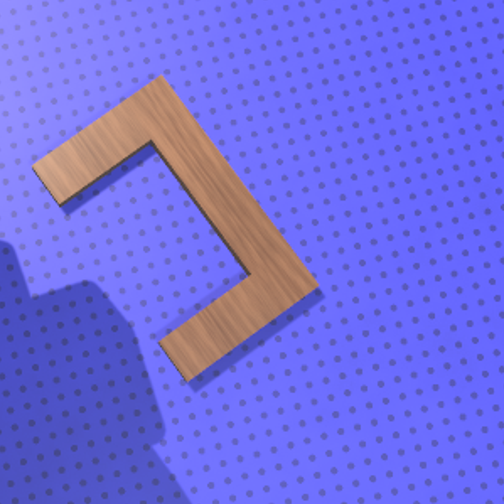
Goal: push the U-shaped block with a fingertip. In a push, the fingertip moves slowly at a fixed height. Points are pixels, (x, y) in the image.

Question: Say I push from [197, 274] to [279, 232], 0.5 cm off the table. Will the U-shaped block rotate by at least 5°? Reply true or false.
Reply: true
